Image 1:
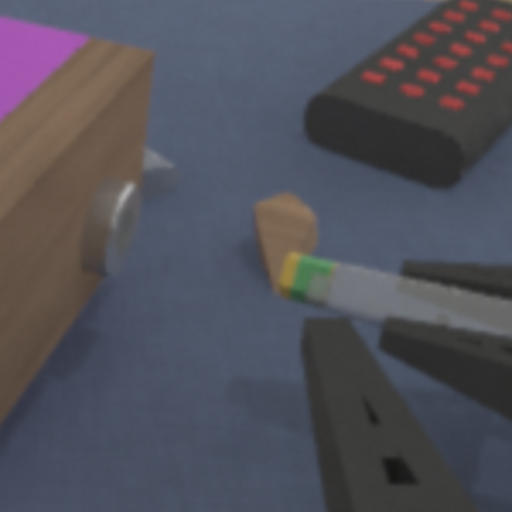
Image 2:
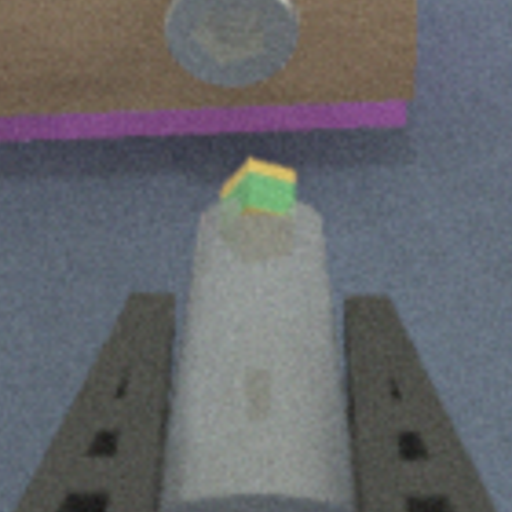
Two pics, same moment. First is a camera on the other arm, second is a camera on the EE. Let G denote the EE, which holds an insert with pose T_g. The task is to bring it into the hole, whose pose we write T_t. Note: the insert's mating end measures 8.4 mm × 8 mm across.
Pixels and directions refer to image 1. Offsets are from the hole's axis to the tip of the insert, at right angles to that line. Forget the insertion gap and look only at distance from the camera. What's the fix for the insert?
Move it toward the camera.

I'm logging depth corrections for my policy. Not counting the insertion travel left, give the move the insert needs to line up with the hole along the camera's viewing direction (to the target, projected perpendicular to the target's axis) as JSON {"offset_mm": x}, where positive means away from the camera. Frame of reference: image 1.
{"offset_mm": -4.7}

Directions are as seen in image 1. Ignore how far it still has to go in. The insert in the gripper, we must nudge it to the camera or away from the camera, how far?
To the camera, 4.7 mm.
